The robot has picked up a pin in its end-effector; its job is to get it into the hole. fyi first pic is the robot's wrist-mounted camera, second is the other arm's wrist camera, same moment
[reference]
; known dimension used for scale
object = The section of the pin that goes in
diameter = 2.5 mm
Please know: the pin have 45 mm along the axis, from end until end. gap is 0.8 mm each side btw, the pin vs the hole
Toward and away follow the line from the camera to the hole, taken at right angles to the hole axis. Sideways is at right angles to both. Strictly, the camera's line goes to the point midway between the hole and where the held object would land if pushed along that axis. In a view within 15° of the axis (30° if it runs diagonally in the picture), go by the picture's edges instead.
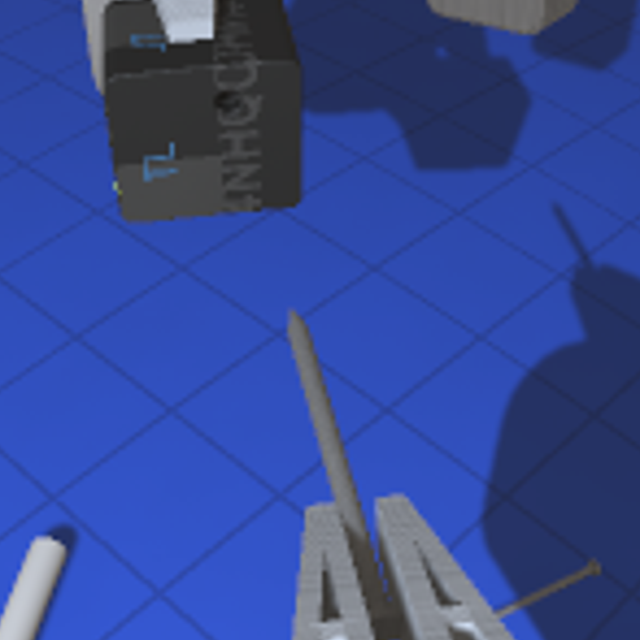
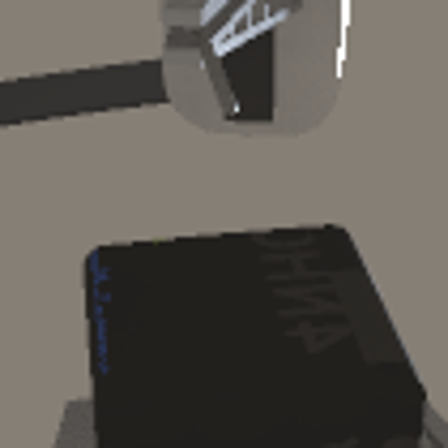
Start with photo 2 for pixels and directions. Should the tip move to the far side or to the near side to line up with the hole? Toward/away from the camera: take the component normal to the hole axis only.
far side
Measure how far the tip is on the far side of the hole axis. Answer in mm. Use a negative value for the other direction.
-2.8
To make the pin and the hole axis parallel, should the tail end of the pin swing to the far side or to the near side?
far side
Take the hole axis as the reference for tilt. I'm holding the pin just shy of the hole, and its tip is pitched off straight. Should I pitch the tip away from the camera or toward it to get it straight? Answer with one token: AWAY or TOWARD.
TOWARD
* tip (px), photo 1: (292, 309)
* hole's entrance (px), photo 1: (229, 102)
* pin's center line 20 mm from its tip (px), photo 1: (327, 432)
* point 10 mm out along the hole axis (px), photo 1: (234, 136)
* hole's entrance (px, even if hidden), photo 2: (290, 316)
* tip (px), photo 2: (232, 115)
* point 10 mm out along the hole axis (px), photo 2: (274, 271)
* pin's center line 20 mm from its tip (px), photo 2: (212, 64)
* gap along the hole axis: 51.3 mm
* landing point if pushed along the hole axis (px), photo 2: (301, 290)
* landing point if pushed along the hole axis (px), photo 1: (250, 93)
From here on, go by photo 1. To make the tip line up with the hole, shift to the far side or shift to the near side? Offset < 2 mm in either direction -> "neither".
neither
